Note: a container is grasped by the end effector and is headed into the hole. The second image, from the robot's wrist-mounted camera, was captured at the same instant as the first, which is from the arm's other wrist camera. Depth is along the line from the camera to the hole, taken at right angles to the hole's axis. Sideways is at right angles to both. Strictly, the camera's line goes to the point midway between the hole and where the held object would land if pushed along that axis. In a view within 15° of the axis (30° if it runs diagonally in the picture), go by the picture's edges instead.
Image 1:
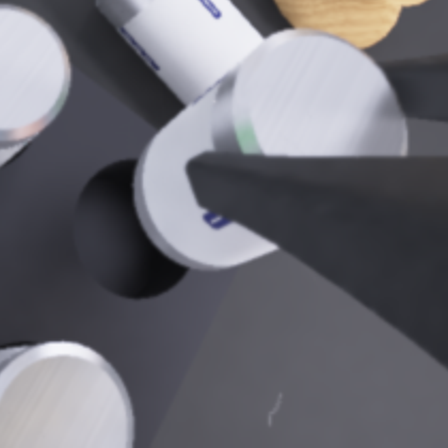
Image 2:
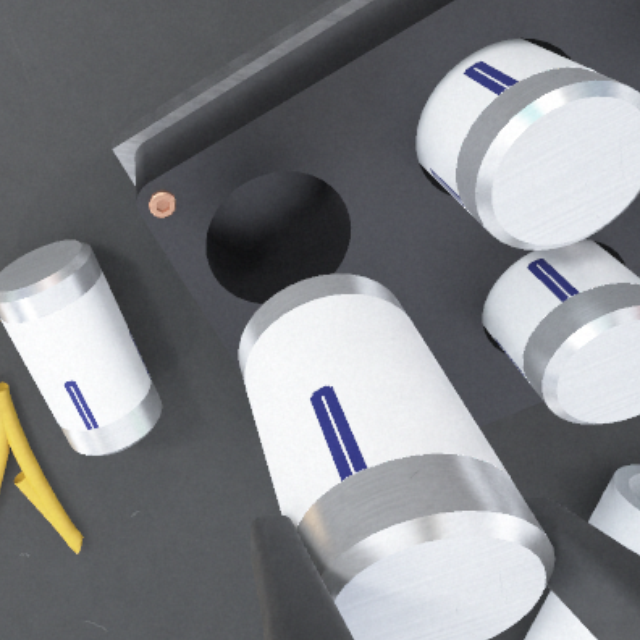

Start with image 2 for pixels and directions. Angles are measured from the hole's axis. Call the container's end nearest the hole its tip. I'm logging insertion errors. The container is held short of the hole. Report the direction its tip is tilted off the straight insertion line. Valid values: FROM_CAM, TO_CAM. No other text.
TO_CAM
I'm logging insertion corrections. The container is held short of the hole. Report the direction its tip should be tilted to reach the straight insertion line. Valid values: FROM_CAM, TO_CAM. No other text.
FROM_CAM
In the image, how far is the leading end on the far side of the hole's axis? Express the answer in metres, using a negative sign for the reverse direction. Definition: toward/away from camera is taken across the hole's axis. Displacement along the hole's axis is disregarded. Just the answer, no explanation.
0.001
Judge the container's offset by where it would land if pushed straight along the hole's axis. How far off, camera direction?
1 mm too far from the camera.
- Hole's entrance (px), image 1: (137, 226)
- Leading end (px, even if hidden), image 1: (201, 194)
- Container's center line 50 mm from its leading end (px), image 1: (311, 125)
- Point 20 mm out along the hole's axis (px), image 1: (169, 213)
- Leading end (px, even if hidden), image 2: (318, 338)
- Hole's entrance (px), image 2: (277, 241)
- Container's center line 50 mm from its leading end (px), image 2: (419, 565)
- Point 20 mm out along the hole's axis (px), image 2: (295, 283)
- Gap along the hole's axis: 0.039 m
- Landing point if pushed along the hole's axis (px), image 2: (279, 246)
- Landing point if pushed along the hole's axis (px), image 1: (133, 222)
